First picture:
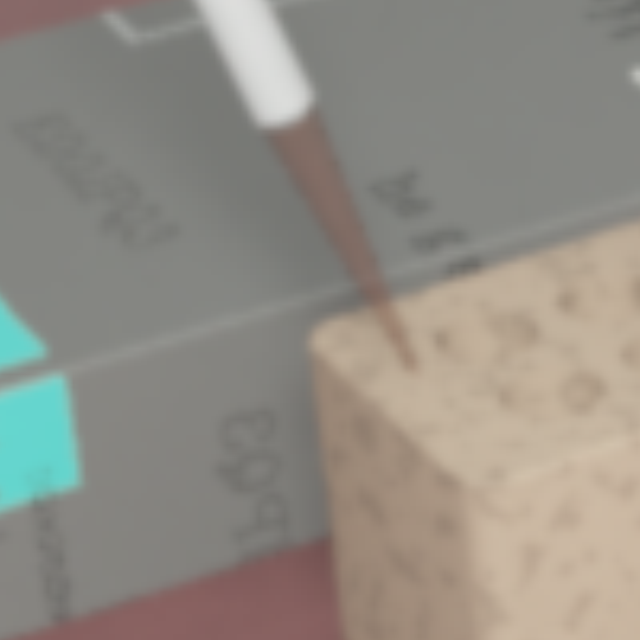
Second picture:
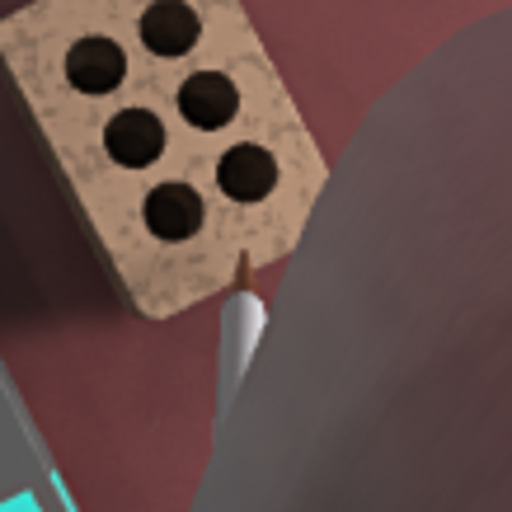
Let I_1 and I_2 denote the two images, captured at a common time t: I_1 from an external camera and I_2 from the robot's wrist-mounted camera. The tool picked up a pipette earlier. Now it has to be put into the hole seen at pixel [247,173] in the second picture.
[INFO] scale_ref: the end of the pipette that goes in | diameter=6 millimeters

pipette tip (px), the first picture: [415, 372]
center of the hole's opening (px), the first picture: [552, 392]
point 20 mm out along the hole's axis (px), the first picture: [536, 222]
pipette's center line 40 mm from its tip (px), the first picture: [246, 33]
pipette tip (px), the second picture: [244, 250]
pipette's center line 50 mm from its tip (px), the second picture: [242, 358]
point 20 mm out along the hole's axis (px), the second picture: [264, 160]
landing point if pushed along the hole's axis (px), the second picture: [242, 251]
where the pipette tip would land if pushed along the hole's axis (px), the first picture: [418, 398]
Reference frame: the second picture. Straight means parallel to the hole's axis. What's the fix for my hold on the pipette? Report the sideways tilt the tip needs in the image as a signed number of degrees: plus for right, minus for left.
-8°
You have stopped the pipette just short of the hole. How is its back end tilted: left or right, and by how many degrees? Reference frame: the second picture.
Left, 8°
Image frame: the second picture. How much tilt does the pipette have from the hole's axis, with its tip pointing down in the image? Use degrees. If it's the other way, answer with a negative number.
-20
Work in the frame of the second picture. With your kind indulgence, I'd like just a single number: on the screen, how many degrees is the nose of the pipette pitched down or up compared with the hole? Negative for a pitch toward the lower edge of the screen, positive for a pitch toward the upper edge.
+20°
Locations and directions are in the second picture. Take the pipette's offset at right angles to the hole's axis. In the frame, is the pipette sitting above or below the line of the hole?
Below
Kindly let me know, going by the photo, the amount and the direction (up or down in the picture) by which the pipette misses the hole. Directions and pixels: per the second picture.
Down, 14 mm
